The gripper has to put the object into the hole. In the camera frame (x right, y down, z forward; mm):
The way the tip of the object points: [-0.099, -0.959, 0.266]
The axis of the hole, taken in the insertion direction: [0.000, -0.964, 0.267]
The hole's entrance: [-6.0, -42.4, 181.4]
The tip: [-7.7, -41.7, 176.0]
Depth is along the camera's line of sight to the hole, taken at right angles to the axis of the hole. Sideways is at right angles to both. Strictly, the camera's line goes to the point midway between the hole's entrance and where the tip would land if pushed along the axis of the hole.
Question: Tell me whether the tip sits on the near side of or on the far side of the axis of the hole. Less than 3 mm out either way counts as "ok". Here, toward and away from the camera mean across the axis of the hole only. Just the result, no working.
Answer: near side
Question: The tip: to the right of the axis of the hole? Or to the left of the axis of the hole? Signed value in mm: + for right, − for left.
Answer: -2
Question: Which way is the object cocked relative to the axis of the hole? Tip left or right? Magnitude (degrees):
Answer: left, 6°
